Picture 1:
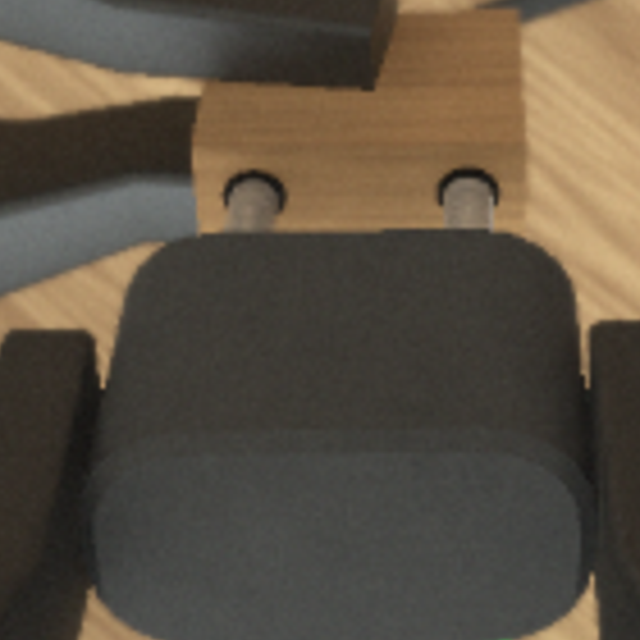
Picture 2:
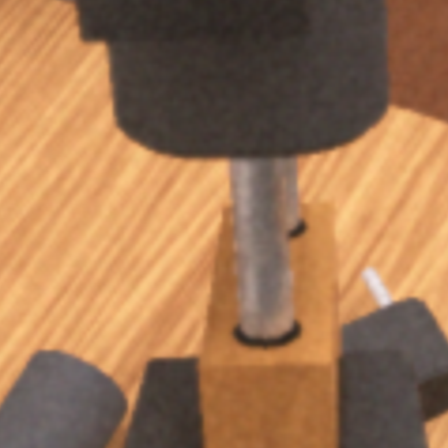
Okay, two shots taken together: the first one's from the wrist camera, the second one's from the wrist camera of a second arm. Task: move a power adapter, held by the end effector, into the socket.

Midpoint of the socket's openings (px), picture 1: (361, 195)
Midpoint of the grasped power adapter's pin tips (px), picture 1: (361, 196)
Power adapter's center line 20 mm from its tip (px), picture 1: (352, 337)
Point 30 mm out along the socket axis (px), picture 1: (347, 418)
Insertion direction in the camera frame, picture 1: [-0.01, -0.53, 0.85]
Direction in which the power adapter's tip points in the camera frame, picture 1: [-0.01, -0.53, 0.85]
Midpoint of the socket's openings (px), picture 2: (272, 276)
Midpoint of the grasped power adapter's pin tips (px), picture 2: (272, 275)
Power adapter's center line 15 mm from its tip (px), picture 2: (261, 115)
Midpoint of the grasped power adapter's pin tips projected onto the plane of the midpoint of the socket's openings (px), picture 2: (272, 276)
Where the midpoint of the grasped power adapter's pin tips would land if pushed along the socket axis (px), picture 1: (361, 195)
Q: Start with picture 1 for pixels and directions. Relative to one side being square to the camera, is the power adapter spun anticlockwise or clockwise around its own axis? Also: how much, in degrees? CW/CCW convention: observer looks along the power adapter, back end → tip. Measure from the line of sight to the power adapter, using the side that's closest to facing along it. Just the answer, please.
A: 5.2 deg anticlockwise
